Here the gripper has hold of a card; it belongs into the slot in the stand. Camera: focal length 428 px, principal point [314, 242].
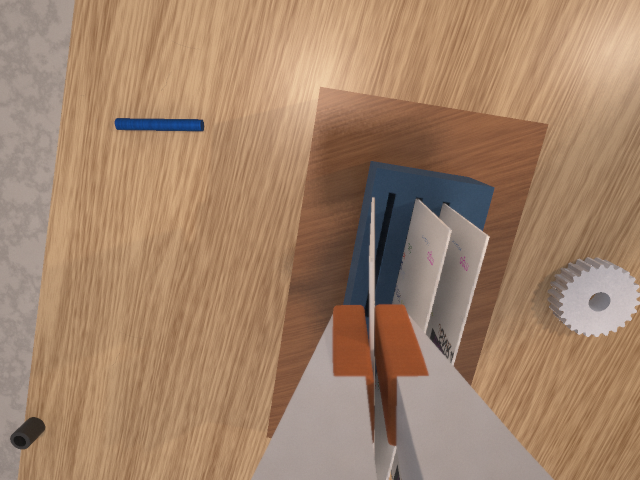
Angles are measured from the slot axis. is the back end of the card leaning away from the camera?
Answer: no

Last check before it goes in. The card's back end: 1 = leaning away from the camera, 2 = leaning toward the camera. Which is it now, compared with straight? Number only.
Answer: 2

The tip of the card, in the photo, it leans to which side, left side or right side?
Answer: right

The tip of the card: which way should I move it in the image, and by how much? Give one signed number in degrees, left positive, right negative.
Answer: 4°

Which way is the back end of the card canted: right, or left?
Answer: It's canted left.

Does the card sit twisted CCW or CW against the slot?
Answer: It sits twisted 11° CCW.

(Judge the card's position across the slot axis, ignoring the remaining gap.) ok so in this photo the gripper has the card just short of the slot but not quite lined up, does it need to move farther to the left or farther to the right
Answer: farther to the right

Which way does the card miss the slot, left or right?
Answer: left

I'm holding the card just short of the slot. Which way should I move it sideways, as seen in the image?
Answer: Right.

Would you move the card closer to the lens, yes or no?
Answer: No

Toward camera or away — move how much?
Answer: 1.1 mm away from the camera.
